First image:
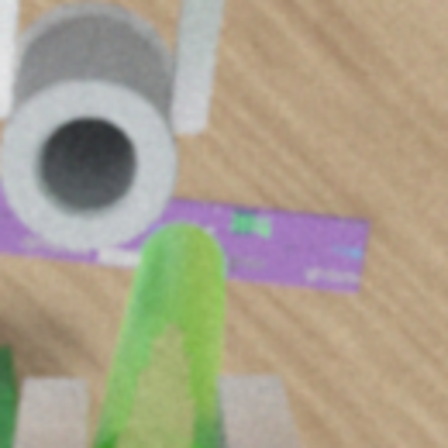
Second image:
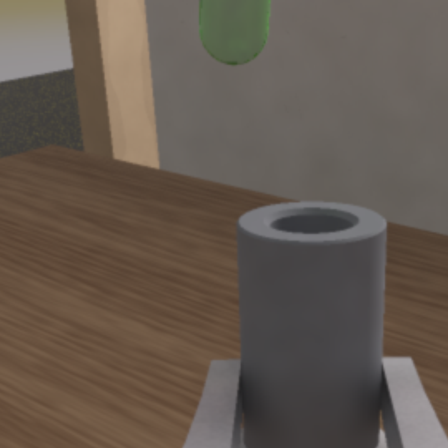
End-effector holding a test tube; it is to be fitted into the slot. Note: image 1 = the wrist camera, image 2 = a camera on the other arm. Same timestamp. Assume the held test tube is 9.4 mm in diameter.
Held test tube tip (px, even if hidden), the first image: (183, 256)
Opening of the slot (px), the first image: (89, 165)
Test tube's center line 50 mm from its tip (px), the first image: (165, 382)
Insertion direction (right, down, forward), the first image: [0.01, -0.35, 0.94]
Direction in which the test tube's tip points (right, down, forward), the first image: [0.09, -0.22, 0.97]
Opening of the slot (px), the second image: (311, 220)
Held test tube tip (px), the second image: (232, 63)
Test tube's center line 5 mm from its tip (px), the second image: (233, 25)
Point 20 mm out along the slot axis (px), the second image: (311, 76)
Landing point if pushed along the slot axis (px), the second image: (237, 214)
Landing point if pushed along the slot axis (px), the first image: (175, 197)
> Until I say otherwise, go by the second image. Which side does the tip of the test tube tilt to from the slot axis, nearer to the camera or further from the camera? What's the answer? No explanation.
Further
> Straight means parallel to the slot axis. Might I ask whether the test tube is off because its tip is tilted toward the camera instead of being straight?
No
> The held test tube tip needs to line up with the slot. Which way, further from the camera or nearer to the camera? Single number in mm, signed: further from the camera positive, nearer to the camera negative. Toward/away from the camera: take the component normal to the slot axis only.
-3.3
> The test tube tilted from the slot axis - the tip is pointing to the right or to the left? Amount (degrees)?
Left, 5°
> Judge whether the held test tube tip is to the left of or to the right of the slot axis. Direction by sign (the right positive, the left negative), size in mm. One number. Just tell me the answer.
-10.8
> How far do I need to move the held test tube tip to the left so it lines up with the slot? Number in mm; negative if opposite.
-10.8
